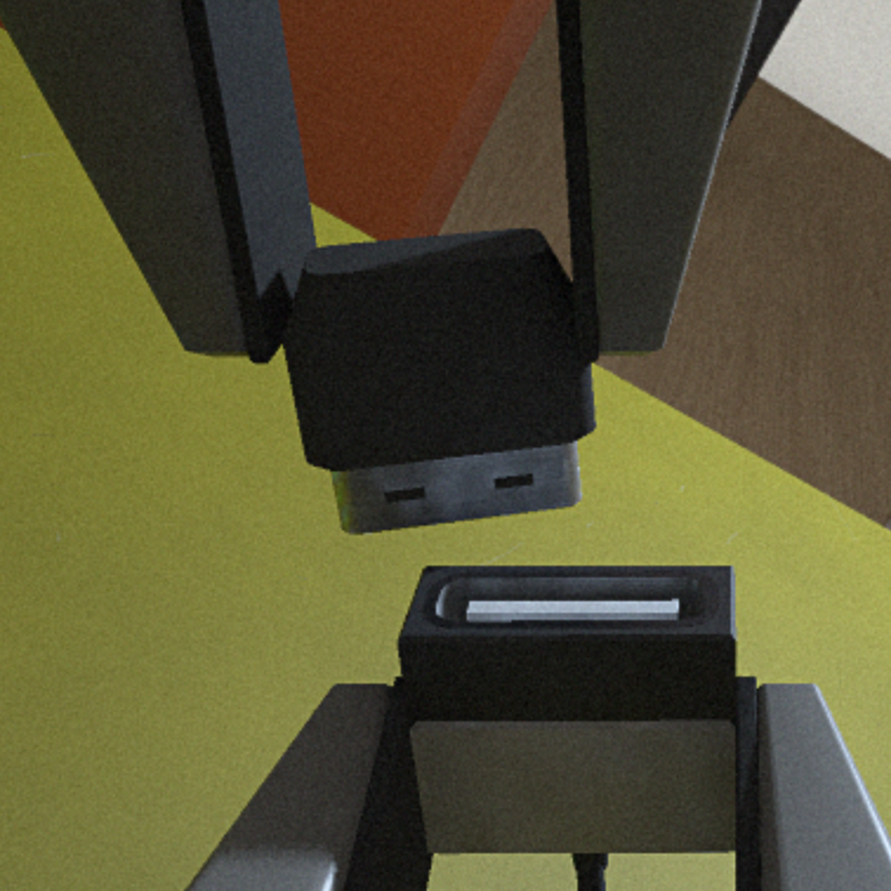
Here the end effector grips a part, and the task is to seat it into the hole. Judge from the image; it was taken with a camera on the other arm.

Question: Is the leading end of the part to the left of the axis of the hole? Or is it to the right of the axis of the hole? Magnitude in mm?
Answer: Left, 8.8 mm

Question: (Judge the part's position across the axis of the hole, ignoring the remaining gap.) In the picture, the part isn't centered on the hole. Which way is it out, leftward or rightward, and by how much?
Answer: Leftward, 8.8 mm

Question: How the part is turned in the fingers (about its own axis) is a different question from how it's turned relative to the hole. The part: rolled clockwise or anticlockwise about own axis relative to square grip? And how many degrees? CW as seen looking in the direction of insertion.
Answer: Anticlockwise, 13°

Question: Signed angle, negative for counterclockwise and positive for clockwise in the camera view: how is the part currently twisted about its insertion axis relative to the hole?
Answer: -13°

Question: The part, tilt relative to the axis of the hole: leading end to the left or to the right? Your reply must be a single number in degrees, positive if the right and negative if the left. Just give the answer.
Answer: 1

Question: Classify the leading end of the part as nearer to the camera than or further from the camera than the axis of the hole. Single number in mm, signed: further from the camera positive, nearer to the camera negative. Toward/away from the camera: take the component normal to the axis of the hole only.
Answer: 16.8

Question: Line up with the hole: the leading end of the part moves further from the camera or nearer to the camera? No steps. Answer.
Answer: Nearer

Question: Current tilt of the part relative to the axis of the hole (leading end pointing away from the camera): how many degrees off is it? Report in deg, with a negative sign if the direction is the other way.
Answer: -2

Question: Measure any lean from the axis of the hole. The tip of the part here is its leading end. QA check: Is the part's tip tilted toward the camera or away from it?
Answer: The tip is tilted 2° toward the camera.

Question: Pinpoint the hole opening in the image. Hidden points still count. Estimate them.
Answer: [572, 598]

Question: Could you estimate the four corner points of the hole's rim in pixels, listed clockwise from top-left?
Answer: [445, 578], [707, 577], [706, 620], [431, 621]

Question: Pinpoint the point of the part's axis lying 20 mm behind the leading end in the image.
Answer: [434, 303]

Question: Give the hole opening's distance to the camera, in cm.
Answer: 11.4 cm

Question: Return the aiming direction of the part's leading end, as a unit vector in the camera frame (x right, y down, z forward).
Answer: [0.03, 0.87, 0.49]

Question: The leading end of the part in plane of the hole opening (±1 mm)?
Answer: Yes

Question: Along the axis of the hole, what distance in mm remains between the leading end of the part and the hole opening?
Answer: 0.4 mm

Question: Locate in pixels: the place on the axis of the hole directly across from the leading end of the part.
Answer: [572, 594]

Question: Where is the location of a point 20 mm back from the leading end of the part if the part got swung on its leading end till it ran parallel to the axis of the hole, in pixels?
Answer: [439, 304]

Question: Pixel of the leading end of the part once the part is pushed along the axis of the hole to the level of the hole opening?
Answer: [463, 511]
